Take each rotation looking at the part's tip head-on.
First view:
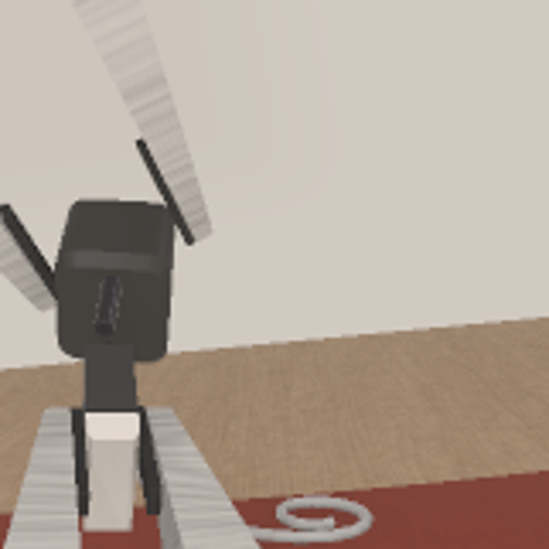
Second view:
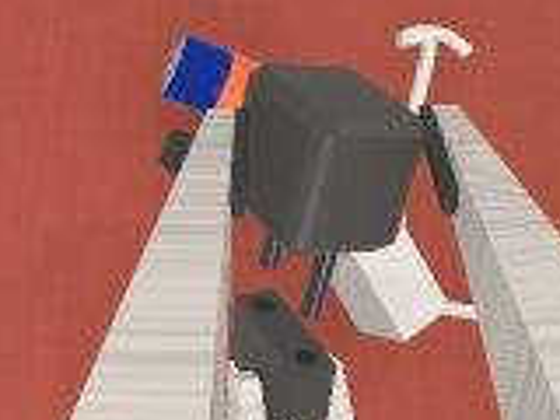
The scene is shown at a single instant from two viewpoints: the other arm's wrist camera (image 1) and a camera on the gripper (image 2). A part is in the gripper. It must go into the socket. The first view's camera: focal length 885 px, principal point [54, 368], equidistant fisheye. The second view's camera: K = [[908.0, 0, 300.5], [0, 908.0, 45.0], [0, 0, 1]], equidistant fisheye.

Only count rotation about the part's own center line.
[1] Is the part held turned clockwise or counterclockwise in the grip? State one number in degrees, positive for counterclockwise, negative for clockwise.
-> -26
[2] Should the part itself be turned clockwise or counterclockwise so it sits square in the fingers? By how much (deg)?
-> 26° counterclockwise
